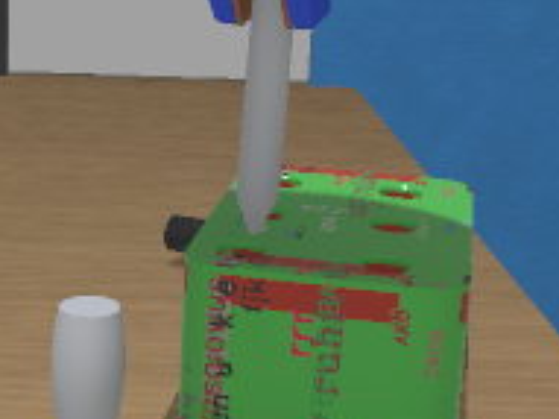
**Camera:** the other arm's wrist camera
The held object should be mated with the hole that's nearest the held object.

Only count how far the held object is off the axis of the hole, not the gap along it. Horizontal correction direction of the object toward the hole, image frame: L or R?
L
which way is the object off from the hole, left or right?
right
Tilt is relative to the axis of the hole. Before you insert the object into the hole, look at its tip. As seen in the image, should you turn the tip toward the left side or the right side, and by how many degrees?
The right side, 2 degrees
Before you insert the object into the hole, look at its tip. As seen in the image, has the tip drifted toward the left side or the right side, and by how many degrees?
The left side, 2 degrees
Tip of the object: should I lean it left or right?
Right.
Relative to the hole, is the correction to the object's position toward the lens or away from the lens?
Toward the lens
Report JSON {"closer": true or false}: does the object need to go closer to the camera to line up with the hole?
{"closer": true}
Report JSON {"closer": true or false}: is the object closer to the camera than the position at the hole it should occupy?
{"closer": false}
